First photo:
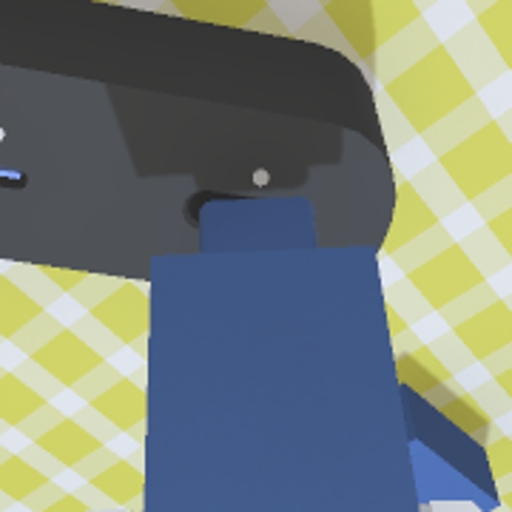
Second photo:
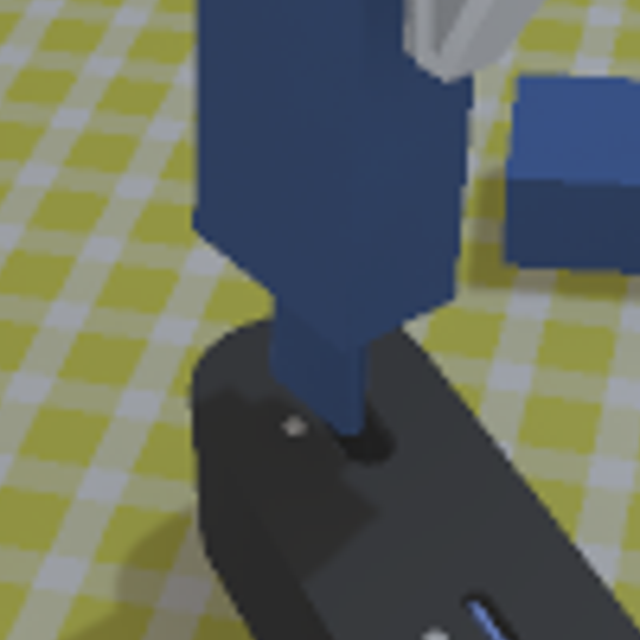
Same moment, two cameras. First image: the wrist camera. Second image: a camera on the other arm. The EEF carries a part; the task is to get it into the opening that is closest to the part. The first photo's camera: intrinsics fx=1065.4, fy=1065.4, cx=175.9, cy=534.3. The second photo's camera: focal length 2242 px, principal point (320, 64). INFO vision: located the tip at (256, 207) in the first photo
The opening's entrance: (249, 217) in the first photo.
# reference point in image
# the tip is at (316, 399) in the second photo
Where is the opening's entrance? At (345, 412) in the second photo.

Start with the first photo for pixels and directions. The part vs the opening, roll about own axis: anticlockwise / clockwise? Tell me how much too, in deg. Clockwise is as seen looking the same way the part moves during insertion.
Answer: anticlockwise, 14 degrees
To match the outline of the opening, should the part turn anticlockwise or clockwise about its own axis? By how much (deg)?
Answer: clockwise, 14 degrees
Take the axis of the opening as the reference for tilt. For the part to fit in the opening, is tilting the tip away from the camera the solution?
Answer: Yes
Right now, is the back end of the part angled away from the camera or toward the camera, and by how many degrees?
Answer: Away from the camera, 4 degrees
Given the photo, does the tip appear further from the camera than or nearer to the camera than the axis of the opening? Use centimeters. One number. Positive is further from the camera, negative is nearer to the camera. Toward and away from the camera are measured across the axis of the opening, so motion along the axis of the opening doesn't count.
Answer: -0.32
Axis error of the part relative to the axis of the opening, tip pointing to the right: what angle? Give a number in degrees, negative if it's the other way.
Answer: 1
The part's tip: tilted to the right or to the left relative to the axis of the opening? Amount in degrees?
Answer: right, 1 degree
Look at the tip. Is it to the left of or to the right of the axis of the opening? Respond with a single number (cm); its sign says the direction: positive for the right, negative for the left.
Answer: 0.09
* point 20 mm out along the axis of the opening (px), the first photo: (258, 313)
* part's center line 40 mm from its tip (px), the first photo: (272, 450)
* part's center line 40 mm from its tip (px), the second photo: (331, 71)
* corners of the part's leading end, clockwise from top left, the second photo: (267, 372), (287, 362), (365, 428), (345, 438)
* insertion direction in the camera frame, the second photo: [0.03, 0.84, 0.54]
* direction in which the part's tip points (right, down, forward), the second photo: [-0.04, 0.86, 0.51]
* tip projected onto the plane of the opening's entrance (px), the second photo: (316, 422)
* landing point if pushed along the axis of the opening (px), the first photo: (254, 194)
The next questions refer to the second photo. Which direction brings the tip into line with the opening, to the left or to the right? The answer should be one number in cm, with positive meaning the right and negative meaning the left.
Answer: 0.30
